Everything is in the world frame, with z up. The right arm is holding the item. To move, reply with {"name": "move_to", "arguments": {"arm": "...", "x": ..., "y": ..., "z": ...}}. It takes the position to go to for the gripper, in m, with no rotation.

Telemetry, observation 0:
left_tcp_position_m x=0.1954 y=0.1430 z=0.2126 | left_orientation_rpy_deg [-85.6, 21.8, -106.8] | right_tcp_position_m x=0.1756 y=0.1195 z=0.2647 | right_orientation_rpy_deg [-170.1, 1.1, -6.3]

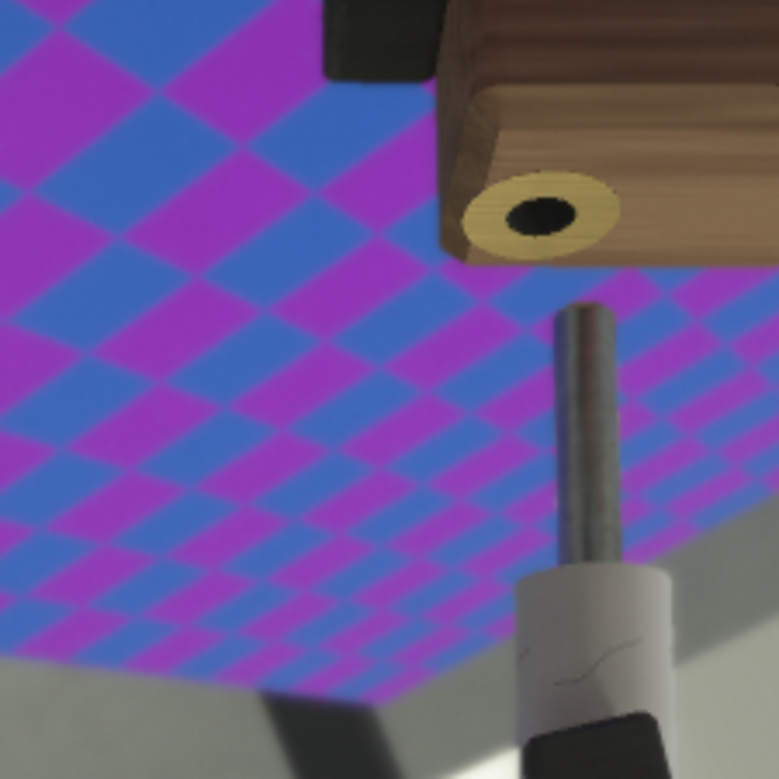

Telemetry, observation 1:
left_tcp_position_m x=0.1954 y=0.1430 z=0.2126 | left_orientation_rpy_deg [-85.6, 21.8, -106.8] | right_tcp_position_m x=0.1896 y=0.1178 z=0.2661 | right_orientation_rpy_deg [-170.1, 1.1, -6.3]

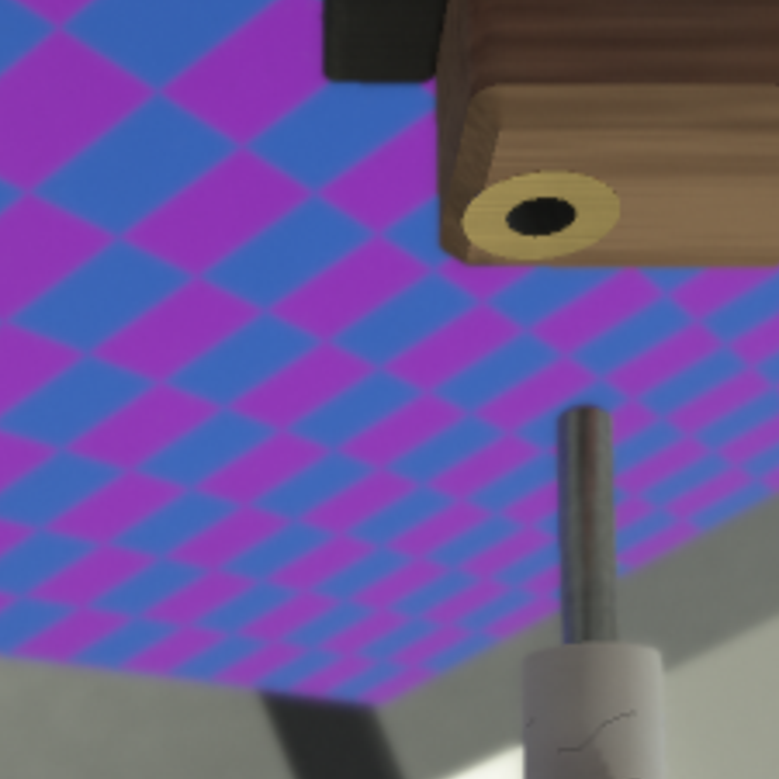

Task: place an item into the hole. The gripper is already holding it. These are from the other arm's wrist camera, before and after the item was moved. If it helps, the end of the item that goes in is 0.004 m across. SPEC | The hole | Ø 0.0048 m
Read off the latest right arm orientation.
[-170.1, 1.1, -6.3]
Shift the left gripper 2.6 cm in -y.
{"name": "move_to", "arguments": {"arm": "left", "x": 0.1954, "y": 0.1170, "z": 0.2126}}
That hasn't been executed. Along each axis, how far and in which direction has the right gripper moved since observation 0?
x=0.0140 y=-0.0017 z=0.0014
